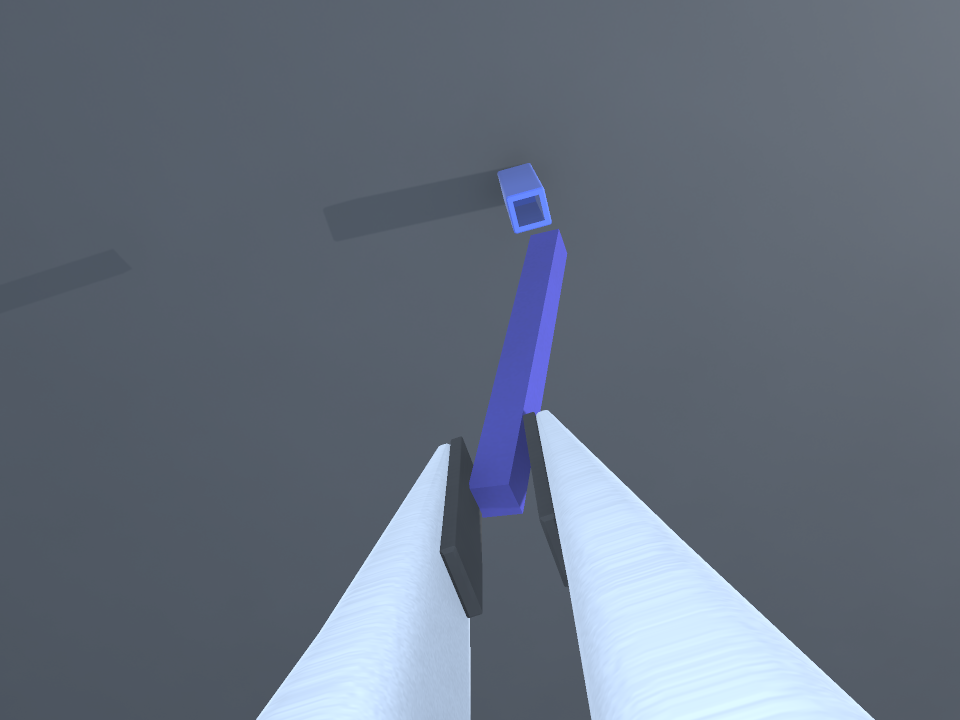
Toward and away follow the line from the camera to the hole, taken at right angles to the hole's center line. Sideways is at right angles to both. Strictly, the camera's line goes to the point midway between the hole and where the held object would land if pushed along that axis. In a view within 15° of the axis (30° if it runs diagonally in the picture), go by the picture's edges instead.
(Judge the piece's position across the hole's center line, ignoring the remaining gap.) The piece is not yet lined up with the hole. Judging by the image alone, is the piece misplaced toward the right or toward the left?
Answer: Toward the right
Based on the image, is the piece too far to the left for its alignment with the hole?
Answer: No
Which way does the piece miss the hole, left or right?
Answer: right
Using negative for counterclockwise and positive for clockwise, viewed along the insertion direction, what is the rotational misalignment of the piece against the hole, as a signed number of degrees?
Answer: -4.7°
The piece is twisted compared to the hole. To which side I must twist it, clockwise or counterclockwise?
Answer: Clockwise
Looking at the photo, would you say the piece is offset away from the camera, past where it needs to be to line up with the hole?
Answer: No
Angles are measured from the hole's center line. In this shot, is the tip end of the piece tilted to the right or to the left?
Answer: It's tilted to the right.
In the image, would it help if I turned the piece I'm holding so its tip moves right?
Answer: No
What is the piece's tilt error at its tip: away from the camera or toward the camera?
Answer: The tip is off by 7.8° toward the camera.
